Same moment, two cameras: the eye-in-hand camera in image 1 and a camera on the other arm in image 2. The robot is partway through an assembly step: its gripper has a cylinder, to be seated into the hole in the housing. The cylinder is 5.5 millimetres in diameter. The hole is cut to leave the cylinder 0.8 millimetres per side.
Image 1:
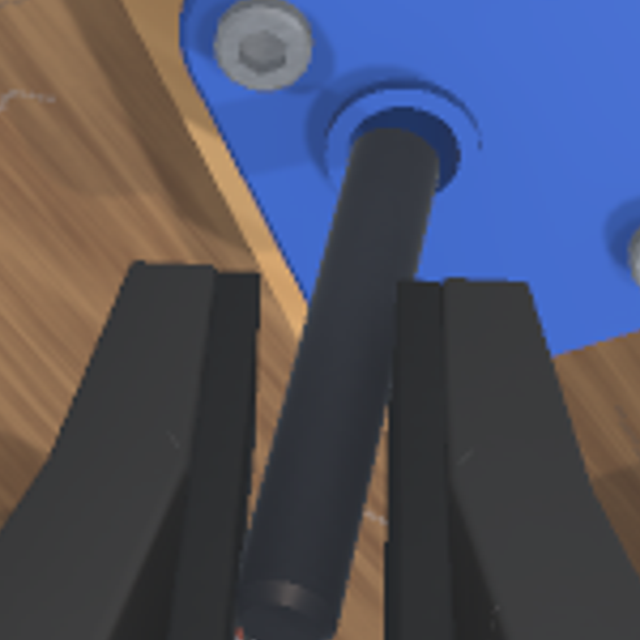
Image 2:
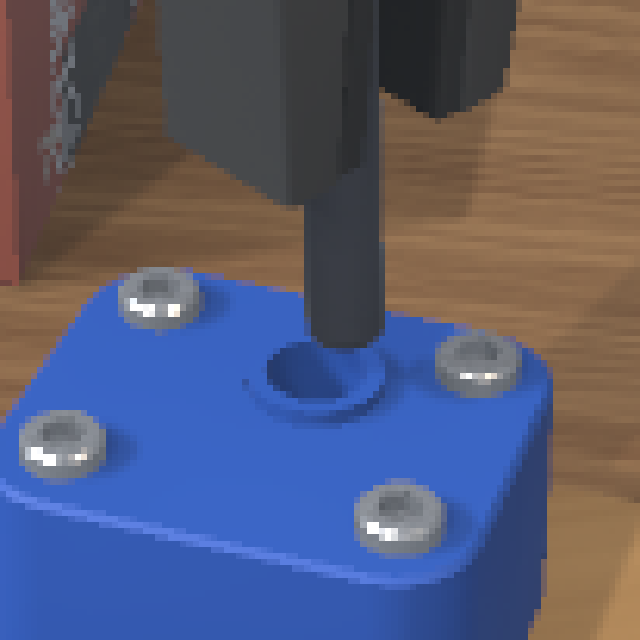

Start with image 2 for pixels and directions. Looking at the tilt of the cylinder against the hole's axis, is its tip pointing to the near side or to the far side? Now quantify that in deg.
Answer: 14° to the near side
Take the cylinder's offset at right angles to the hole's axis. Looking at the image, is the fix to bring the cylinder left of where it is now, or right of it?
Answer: The fix is to bring it left.
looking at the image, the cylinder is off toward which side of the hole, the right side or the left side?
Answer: the right side
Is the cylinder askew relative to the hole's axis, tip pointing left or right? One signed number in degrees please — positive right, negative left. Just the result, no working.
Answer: 2
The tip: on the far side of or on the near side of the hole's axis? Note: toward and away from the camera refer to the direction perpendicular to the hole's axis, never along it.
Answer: Near side
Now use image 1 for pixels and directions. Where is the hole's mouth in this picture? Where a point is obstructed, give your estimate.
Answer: [403, 155]
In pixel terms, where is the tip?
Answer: [397, 153]
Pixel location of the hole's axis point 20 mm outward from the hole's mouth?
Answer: [402, 352]
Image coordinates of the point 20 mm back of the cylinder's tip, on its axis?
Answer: [335, 404]
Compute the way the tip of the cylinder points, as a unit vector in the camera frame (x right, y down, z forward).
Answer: [0.20, -0.64, 0.74]
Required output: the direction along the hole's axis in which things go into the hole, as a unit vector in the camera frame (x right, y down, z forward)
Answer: [0.05, -0.50, 0.87]
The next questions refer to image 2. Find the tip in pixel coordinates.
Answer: [346, 340]
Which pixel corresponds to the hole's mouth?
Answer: [316, 370]
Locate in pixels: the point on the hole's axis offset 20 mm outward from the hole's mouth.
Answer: [318, 126]
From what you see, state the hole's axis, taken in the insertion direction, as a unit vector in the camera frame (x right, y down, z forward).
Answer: [-0.01, 0.89, 0.46]
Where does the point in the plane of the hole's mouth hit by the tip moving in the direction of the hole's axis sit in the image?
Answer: [345, 381]
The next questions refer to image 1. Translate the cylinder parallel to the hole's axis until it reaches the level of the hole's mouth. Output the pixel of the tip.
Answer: [397, 122]
